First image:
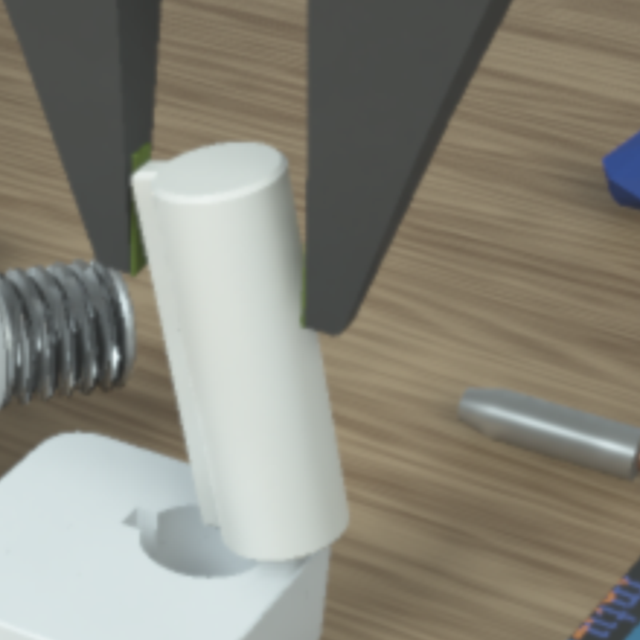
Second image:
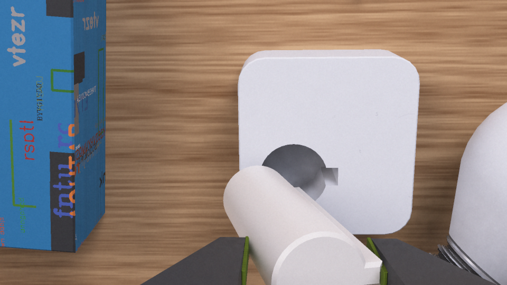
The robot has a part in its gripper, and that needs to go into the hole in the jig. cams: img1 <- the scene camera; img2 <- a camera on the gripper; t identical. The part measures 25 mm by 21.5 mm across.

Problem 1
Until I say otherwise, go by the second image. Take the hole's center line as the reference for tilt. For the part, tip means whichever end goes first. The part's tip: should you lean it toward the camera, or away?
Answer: toward
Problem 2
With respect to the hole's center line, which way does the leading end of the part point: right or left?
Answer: left
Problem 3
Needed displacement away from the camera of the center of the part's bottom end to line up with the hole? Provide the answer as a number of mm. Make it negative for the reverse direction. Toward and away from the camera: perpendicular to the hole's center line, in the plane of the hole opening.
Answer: -5.6
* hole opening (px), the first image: [204, 540]
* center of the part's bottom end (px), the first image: [286, 529]
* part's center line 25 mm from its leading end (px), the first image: [261, 400]
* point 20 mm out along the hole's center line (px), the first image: [212, 439]
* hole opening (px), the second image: [293, 176]
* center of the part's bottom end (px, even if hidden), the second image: [255, 197]
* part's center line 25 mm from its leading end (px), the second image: [274, 221]
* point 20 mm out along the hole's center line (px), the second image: [296, 198]
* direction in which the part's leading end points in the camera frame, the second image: [-0.21, -0.18, 0.96]
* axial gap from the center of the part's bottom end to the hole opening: 3.4 mm
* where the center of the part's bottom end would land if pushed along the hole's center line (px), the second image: [256, 193]
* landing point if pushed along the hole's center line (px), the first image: [284, 546]
